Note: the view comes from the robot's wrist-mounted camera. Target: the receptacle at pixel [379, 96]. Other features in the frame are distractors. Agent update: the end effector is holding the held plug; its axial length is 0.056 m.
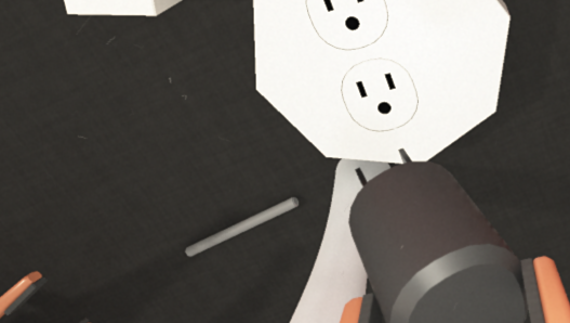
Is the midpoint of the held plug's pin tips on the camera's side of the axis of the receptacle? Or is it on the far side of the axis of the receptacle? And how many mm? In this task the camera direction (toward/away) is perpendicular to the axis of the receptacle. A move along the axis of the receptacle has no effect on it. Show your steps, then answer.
Leading end at x=388, y=181, receptacle at x=379, y=96
Gap along the axis ≈ 86.7 mm
Pushed straight in, it lands at x=406, y=68
Its miss has a component of 32.9 px towards the camera
Scale that way ≈ 2.19 px/mm
Offset = 32.9 / 2.19 = 15.0 mm
=> Camera's side, 15.0 mm
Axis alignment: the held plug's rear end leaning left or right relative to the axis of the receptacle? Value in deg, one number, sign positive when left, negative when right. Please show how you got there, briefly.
Leading end at x=388, y=181
50 mm back along its center line: x=456, y=301
If it were straight, that would be at x=365, y=320
The difference has a component of 86.5 px right
At about 4.99 px/mm, that's 86.5 / 4.99 = 17.3 mm
Its rear end leans asin(17.3 / 50) = 20° that way, so its leading end points left
=> -20
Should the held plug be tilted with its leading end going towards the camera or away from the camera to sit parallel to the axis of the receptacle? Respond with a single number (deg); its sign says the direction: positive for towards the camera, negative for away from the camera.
+7
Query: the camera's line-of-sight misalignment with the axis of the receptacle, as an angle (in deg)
25°
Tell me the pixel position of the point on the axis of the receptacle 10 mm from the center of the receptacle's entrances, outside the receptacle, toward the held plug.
x=377, y=106
